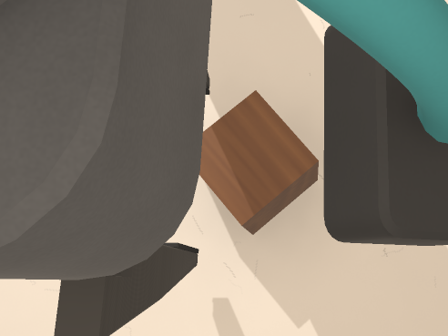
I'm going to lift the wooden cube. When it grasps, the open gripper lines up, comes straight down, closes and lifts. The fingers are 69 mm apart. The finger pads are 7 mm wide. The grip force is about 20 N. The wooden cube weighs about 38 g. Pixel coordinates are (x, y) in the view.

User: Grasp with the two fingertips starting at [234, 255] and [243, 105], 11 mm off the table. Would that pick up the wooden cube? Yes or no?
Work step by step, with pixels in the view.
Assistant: Way in: clear.
The fingers overlap it by 28 mm from their tips.
They meet a corner or a slope.
That's too steep for friction to hold.
Answer: No
